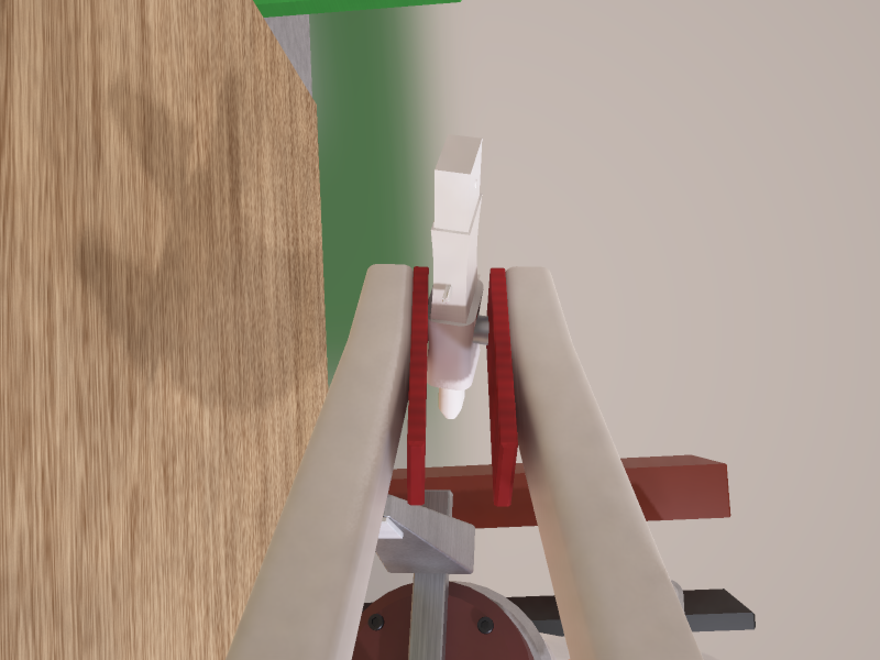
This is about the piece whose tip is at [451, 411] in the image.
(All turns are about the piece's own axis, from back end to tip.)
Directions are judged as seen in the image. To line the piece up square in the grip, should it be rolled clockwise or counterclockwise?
Counterclockwise
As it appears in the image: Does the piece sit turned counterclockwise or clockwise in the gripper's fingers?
Clockwise
